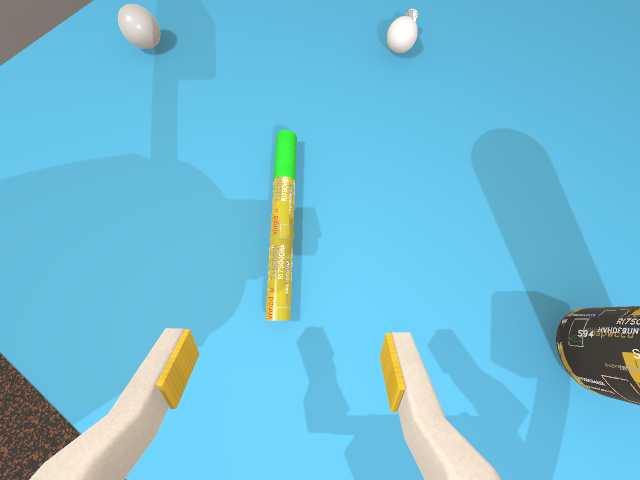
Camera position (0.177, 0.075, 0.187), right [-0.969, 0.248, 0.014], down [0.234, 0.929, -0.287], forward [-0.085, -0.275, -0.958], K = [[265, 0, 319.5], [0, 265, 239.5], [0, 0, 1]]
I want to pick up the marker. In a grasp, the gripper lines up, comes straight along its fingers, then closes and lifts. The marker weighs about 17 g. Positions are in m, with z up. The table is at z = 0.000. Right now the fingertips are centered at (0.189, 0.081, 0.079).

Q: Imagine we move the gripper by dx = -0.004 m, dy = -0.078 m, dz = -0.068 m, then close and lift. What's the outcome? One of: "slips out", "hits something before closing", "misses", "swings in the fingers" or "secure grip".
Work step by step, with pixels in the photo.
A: Open fingertips: (229, 217) and (330, 220)
Their height above the table: 0.011 m
Way in: clear.
The fingers overlap it by 0.017 m from their tips.
Width at the pads: 0.015 m
Once gripped, the pads press on it head-on.
Weight: about 17 g
Center of mass: (282, 218)
The pads can hold that.
Answer: secure grip

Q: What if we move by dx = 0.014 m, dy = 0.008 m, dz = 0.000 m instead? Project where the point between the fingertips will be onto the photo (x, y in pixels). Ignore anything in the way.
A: (257, 376)

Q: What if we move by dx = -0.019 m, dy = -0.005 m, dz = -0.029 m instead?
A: (331, 317)
